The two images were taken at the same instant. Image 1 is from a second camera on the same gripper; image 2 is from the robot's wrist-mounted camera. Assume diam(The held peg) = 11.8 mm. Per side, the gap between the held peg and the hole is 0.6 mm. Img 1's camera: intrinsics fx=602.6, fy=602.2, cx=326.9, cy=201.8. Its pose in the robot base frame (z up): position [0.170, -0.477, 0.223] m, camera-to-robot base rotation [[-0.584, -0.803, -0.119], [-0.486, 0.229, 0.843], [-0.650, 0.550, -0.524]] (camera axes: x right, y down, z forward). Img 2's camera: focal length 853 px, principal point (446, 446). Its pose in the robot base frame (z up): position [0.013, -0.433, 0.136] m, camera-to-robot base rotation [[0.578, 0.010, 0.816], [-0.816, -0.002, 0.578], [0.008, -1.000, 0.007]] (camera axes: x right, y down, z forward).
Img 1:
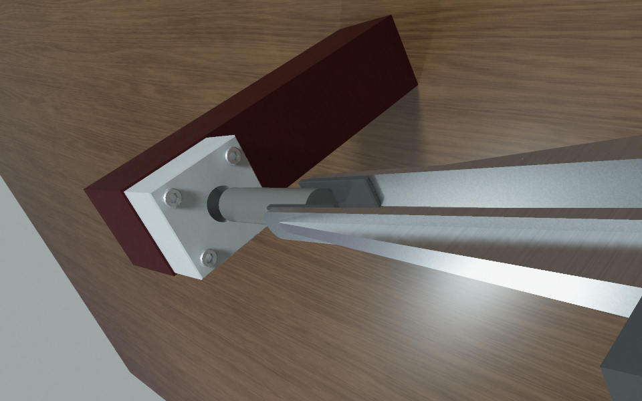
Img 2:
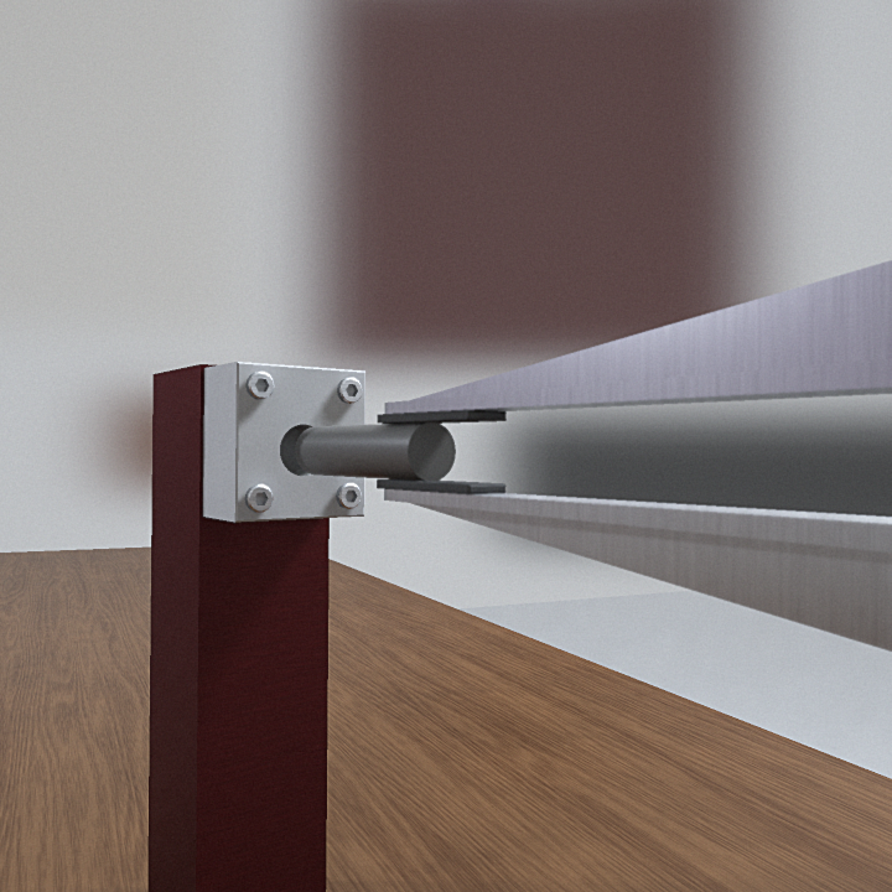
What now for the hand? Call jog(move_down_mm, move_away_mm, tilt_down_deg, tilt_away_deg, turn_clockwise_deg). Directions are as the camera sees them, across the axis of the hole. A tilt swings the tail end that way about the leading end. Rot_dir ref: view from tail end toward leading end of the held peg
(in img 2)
jog(-0.1, 0.0, 0, 0, 0)
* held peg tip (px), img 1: (234, 204)
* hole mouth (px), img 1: (223, 203)
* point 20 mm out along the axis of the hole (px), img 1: (254, 205)
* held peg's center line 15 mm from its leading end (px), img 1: (258, 205)
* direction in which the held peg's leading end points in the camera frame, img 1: [-0.64, -0.02, 0.77]
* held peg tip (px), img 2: (317, 450)
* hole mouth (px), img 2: (303, 450)
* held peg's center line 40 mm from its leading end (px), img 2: (411, 451)
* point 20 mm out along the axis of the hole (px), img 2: (343, 450)
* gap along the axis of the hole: 7.0 mm
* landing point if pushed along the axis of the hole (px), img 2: (303, 450)
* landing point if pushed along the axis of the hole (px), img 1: (223, 203)
